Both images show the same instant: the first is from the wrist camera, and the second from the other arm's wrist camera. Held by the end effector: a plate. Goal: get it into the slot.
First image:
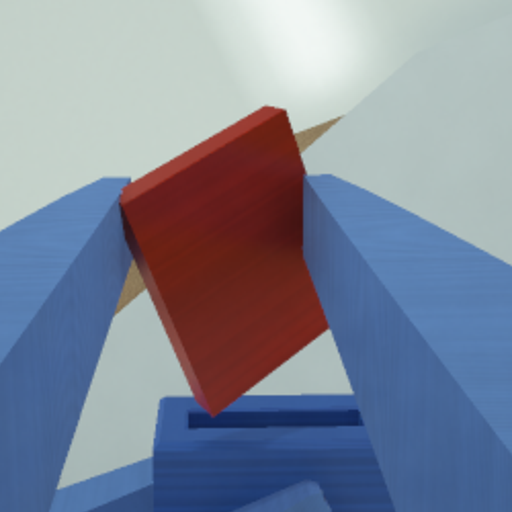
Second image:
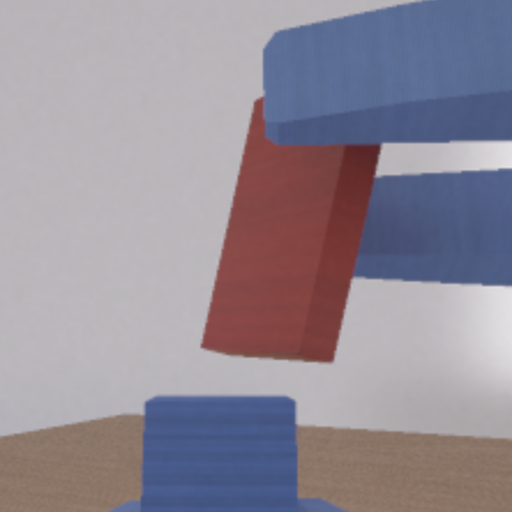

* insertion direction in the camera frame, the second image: [0.00, 0.96, -0.30]
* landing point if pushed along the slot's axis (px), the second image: [260, 444]
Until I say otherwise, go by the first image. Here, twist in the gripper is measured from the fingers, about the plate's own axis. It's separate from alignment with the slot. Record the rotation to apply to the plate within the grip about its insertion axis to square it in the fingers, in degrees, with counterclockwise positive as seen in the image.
-33°
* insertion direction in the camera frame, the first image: [0.01, 0.99, 0.16]
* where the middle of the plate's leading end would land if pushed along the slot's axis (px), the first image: [276, 430]
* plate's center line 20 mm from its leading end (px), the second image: [286, 235]
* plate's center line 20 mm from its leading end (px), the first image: [244, 271]
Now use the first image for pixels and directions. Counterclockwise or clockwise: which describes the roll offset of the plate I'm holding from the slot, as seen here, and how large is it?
Counterclockwise, 31°.
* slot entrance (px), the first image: [274, 417]
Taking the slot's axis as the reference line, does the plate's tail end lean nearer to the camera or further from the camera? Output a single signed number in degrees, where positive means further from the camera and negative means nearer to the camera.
-15
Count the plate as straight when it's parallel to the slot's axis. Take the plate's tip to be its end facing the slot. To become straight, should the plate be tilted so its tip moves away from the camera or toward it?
It should be tilted so its tip moves toward the camera.
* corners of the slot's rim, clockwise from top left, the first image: [188, 410], [358, 407], [364, 424], [187, 427]
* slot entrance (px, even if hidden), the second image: [229, 445]
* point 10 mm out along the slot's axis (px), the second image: [230, 386]
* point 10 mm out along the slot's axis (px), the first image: [274, 370]
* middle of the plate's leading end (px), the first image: [276, 356]
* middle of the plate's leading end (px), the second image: [260, 355]
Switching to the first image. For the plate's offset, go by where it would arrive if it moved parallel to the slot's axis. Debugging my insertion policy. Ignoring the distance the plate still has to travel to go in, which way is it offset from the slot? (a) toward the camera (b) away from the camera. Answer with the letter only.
a
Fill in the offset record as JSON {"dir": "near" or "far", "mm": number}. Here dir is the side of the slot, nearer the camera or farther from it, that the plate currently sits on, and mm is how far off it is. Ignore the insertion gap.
{"dir": "near", "mm": 5}
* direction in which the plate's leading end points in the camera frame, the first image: [0.32, 0.88, 0.36]
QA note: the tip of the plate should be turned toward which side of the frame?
Left
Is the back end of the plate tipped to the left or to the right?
left
